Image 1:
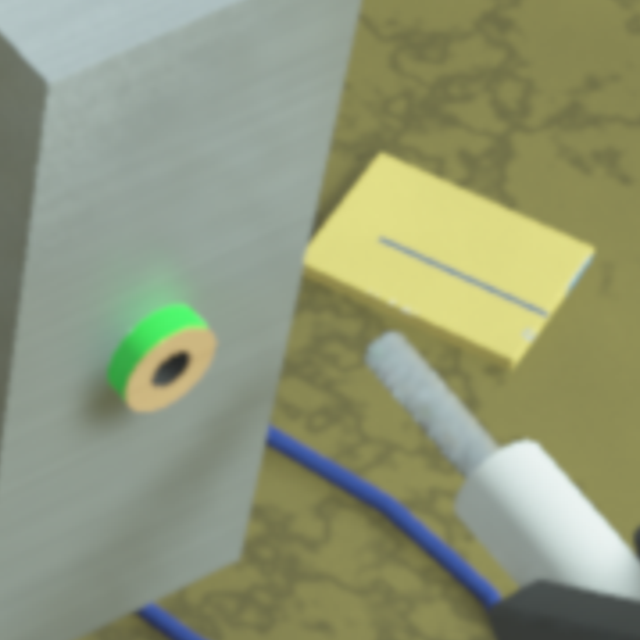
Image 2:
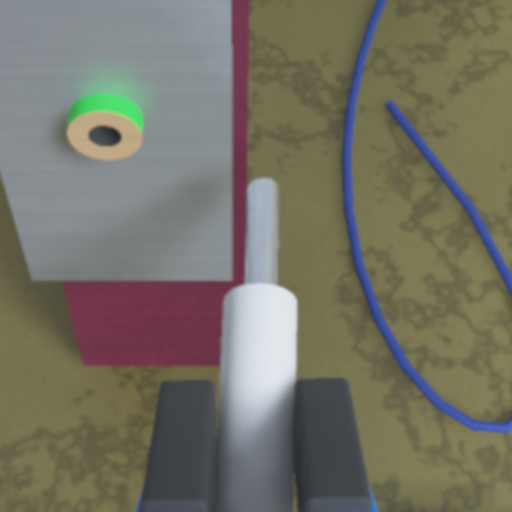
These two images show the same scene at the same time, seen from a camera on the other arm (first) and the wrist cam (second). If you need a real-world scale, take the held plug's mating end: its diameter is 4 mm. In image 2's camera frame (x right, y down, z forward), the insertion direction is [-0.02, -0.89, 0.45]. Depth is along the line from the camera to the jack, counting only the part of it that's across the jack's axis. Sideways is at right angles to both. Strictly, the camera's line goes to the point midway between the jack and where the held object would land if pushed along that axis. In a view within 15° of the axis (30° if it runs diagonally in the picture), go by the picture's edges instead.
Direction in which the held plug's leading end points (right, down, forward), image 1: [-0.49, -0.74, 0.47]
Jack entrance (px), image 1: (170, 369)
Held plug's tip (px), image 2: (263, 184)
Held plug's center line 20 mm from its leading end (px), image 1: (510, 496)
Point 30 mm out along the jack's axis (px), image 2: (92, 339)
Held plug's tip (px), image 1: (380, 345)

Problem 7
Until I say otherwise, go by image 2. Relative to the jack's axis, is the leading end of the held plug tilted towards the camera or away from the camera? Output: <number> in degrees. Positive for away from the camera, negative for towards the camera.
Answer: -1

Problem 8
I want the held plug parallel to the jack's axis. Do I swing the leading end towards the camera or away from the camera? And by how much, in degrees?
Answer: 1° away
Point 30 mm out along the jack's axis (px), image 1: (377, 597)
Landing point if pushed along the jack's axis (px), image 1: (349, 312)
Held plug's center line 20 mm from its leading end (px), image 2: (259, 316)
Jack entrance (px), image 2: (104, 136)

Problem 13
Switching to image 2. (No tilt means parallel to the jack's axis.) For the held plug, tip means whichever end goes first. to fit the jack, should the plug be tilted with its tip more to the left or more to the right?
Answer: left

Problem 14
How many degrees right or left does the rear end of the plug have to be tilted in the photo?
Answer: 2° right.

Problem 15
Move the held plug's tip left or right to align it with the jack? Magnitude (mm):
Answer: 20.7 mm left
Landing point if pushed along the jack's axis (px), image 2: (263, 155)

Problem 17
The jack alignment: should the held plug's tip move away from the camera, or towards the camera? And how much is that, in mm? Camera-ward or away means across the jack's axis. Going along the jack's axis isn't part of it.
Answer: 2.9 mm towards

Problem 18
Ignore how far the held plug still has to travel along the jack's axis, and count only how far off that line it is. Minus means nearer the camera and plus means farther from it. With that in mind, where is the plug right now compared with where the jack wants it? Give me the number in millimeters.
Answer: +2.9 mm

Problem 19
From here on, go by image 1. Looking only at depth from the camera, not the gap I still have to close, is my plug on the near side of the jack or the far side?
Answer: It's on the far side.

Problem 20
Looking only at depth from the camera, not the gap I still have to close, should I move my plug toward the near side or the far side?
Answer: Toward the near side.
